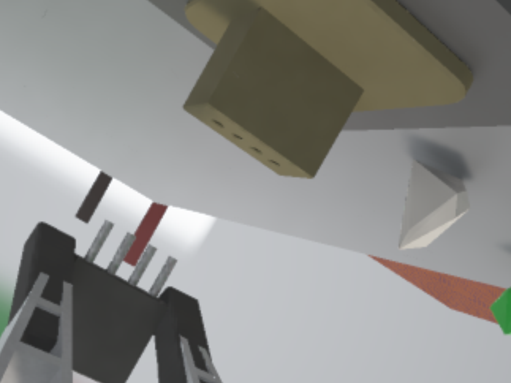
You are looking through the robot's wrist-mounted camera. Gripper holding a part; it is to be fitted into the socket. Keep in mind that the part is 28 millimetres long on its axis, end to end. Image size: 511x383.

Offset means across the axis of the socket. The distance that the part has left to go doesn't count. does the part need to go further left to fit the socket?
no
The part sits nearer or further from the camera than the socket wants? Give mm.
Nearer, 4 mm.
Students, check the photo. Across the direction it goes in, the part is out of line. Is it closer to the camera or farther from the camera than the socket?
Closer
